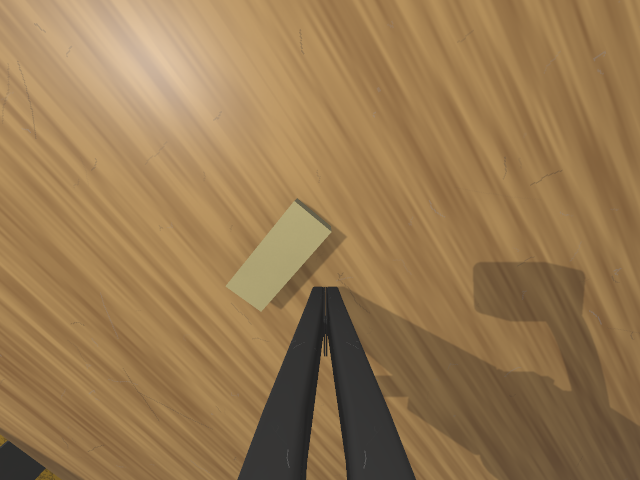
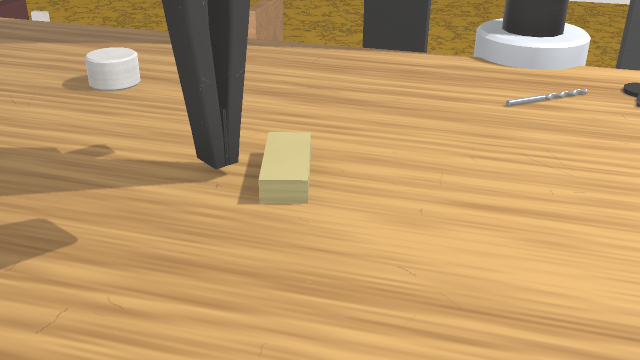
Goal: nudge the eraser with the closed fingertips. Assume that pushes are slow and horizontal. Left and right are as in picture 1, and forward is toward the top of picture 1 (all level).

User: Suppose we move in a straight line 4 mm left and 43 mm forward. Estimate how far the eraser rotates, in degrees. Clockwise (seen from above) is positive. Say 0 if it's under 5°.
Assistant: -25

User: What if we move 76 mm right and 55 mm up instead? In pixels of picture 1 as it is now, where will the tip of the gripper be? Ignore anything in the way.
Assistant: [555, 390]
